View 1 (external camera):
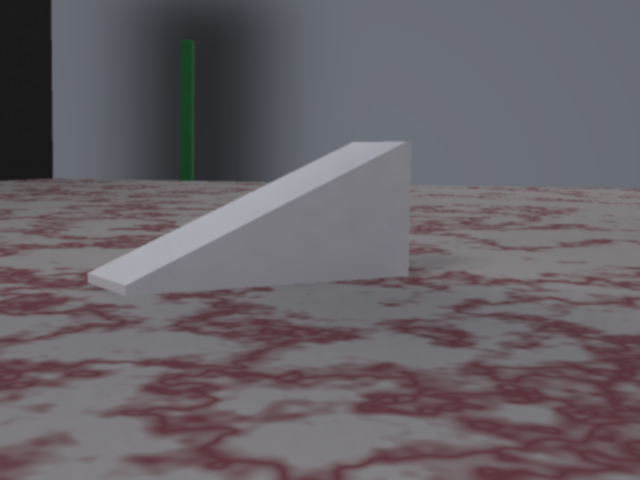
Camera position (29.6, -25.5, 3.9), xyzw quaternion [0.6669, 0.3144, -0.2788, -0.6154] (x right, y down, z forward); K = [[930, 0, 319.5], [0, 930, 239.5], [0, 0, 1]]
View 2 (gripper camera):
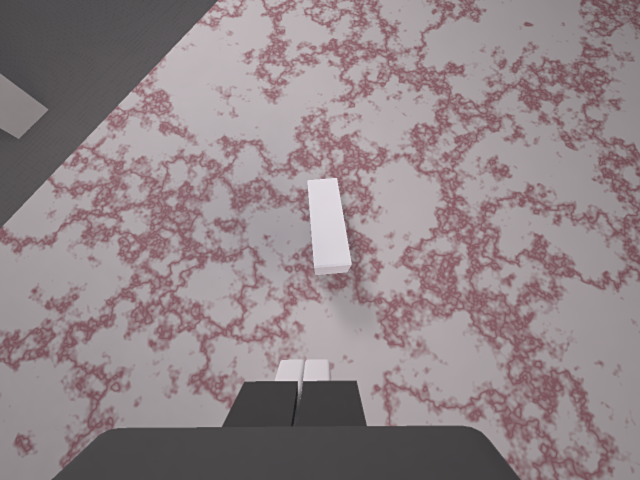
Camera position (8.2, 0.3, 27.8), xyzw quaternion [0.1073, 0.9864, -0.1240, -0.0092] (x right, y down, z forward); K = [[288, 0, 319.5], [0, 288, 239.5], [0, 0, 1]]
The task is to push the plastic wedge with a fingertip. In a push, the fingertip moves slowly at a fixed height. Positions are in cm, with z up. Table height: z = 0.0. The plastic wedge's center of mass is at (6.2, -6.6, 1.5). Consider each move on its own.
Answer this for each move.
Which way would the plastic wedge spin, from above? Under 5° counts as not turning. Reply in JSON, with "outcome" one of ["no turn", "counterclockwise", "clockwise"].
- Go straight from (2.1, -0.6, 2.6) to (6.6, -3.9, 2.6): {"outcome": "clockwise"}
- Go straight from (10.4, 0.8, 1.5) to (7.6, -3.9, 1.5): {"outcome": "no turn"}
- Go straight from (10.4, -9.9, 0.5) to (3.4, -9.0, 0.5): {"outcome": "clockwise"}
